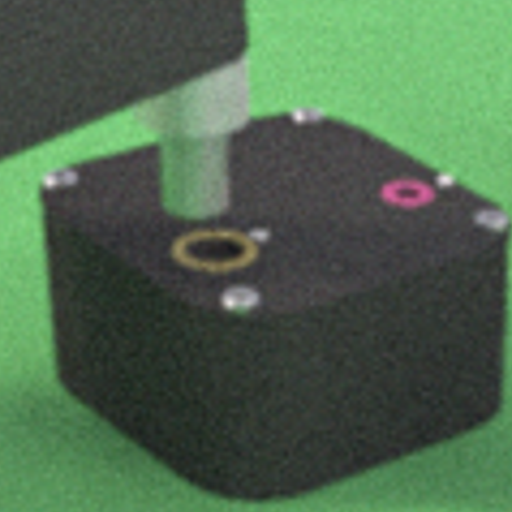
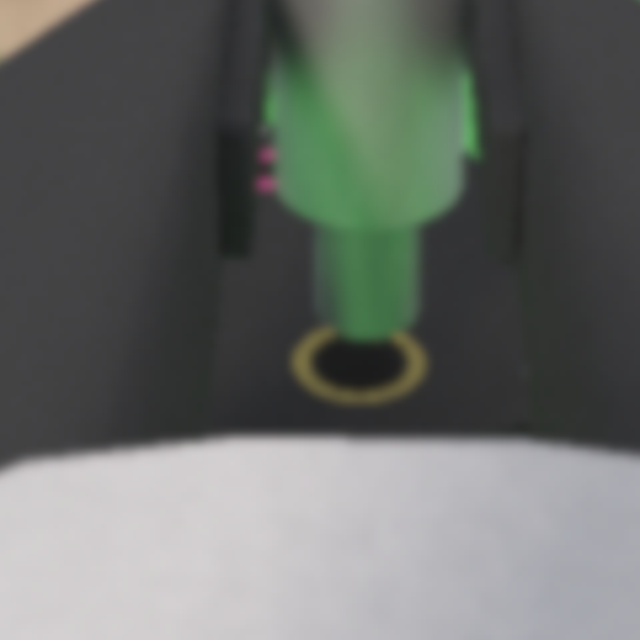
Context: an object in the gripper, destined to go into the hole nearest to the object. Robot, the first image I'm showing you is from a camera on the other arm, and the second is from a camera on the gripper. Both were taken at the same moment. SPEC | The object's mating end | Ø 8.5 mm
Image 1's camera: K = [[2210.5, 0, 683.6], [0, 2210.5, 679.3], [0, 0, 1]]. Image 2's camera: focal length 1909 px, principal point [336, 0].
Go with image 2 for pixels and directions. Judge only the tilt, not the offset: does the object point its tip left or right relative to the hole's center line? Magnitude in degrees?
0.0°
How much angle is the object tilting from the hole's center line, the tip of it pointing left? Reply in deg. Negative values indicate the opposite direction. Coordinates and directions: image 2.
0.0
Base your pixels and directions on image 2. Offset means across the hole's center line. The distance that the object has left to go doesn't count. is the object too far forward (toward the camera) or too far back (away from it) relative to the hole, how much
too far forward, 3 mm
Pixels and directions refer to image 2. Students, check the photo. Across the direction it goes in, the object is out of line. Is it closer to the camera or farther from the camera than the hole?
Closer
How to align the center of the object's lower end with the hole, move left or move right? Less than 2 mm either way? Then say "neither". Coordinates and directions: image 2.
neither
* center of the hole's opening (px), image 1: [215, 250]
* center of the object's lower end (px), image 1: [196, 211]
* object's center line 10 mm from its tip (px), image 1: [192, 142]
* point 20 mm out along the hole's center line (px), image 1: [209, 111]
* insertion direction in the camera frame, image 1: [-0.09, 0.80, 0.60]
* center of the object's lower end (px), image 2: [366, 320]
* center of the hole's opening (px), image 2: [359, 362]
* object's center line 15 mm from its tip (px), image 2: [368, 167]
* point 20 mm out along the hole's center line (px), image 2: [360, 164]
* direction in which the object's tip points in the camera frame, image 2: [0.00, 0.90, 0.44]
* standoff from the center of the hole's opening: 6 mm
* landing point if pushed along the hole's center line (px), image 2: [365, 380]
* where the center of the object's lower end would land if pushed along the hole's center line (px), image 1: [198, 254]
